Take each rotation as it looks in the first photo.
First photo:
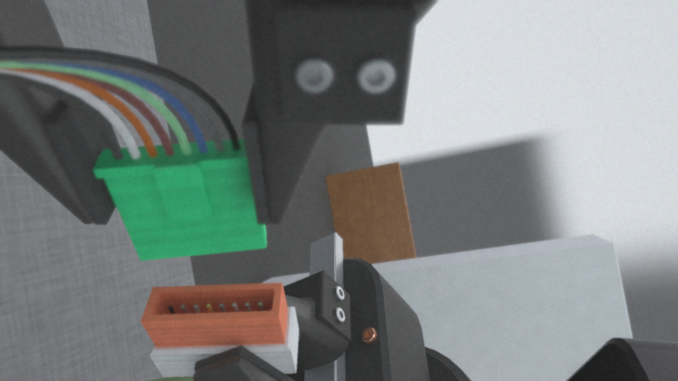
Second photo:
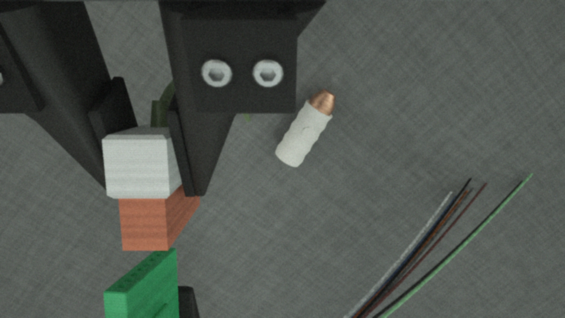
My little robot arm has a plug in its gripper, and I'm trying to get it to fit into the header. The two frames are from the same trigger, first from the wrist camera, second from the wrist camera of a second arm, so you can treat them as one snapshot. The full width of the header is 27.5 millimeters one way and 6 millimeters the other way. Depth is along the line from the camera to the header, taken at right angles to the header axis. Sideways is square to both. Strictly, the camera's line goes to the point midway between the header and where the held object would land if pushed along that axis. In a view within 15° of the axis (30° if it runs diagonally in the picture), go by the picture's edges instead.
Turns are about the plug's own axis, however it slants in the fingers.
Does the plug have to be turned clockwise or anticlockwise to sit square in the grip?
Clockwise
